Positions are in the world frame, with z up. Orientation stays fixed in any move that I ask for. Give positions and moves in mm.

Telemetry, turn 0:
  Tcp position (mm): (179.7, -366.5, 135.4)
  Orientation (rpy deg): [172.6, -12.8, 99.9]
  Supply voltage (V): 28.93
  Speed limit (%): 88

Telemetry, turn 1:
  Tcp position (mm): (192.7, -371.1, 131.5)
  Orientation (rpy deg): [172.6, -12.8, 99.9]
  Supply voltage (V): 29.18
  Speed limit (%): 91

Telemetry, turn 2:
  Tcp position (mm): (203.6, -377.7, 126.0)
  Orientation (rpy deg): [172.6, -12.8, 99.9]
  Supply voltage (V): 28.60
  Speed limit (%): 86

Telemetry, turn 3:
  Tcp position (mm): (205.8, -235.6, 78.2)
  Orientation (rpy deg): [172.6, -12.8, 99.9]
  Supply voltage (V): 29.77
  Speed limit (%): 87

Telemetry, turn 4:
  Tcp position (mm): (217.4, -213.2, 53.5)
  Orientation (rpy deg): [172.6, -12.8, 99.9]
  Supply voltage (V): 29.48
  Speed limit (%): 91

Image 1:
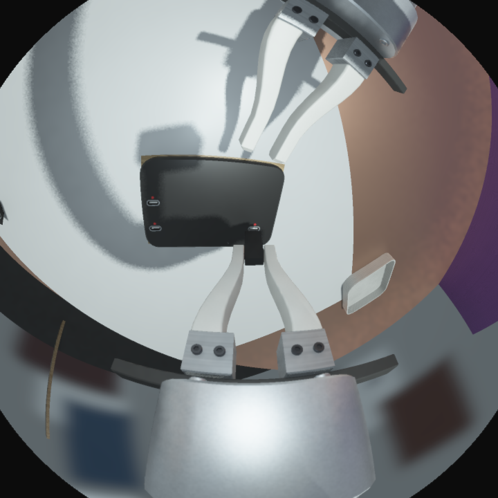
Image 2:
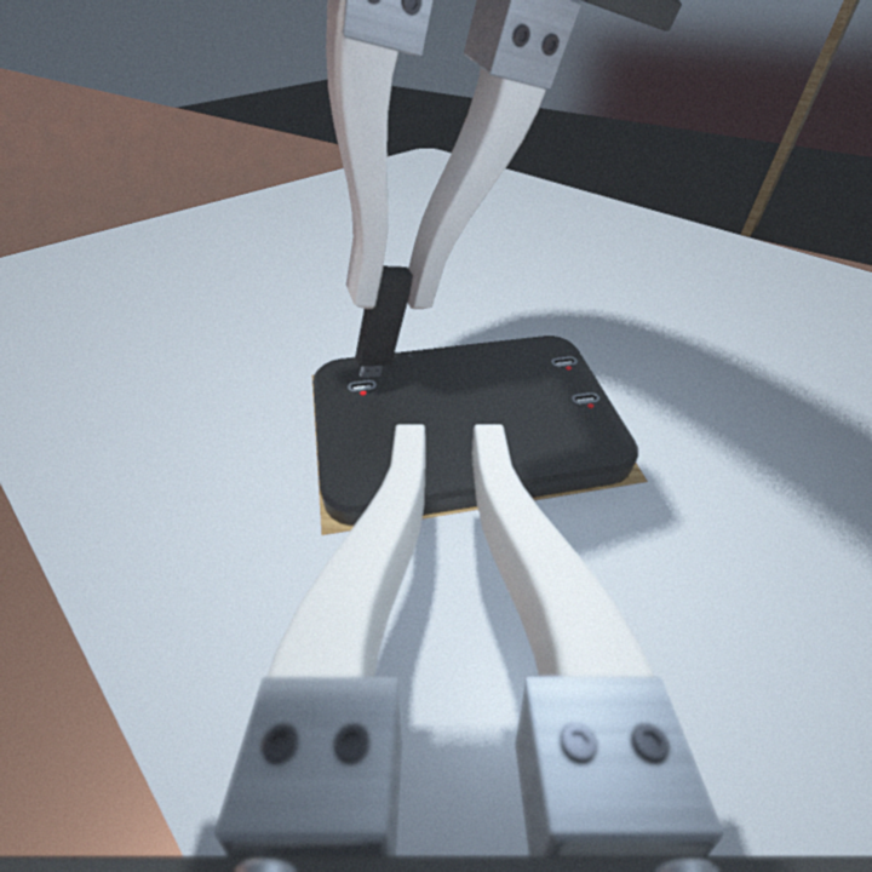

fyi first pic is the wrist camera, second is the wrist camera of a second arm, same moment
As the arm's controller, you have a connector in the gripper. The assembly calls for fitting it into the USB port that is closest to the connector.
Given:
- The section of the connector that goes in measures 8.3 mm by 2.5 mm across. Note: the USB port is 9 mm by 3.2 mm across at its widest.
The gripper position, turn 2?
(203.6, -377.7, 126.0)
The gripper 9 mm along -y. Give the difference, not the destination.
(0.0, -9.0, 0.0)
